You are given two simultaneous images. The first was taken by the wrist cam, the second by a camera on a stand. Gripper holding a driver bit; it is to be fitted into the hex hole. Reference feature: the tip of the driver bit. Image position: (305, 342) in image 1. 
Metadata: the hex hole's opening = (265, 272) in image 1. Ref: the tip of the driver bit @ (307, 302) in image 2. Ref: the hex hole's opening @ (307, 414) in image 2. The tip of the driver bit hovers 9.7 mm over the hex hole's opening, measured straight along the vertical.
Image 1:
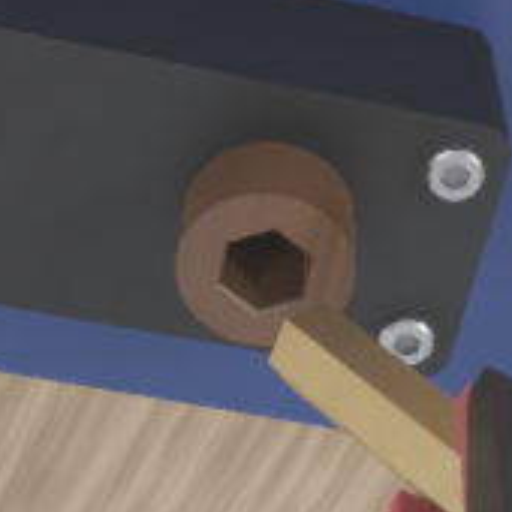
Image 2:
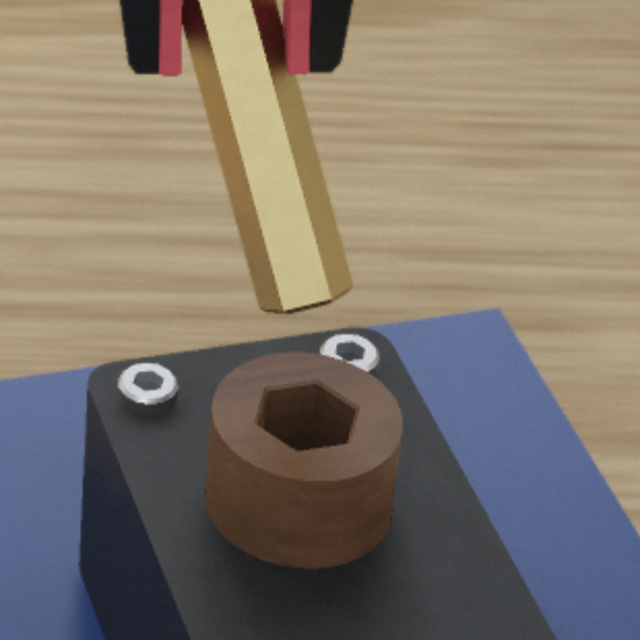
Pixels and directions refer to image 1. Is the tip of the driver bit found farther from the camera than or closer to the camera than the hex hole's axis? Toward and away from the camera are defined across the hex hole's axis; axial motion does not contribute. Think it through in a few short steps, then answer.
Image 1: tip at (305, 342), hex hole at (265, 272)
Image 2: tip at (307, 302), hex hole at (307, 414)
Let g be the gap along the axis, d the offset away from image 1's camera, and s the offset to the right in image 1
s ≈ 4.2 mm
In image 1 it looks 6.3 mm out along the axis: 0.53 g + 0.85 d - 0.02 s = 6.3
In image 2 it looks 10.2 mm out along the axis: 0.75 g + 0.35 d + 0.56 s = 10.2
Solving: g = 9.8 mm, d = 1.4 mm
Answer: farther
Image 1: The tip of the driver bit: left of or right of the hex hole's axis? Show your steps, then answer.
Tip at (305, 342), hex hole at (265, 272)
Gap along the axis ≈ 9.7 mm
Pushed straight in, it lands at (307, 287)
Its miss has a component of 42.2 px right
Scale that way ≈ 10.12 px/mm
Offset = 42.2 / 10.12 = 4.2 mm
Answer: right
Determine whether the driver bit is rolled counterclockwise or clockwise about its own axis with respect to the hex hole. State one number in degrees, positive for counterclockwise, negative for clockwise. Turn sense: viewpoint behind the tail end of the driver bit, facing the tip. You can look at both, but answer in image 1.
-15
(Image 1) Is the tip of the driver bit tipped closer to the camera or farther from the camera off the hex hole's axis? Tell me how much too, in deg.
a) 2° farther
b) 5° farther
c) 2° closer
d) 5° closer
b
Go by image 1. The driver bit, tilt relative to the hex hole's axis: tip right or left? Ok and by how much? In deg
left, 34°
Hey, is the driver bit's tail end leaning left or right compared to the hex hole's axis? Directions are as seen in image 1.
right
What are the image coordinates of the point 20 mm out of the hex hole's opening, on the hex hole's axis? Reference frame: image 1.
(256, 392)
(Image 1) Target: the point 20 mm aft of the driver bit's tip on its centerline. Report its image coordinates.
(433, 444)
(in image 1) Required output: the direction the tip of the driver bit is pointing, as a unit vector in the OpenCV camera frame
[-0.58, -0.42, 0.70]
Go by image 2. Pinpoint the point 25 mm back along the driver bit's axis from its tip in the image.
(237, 42)
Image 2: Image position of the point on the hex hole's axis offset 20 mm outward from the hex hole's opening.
(324, 244)
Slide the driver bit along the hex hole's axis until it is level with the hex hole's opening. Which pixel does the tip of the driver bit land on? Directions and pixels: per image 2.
(300, 383)
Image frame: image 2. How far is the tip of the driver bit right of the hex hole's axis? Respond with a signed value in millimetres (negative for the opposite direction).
-0.9
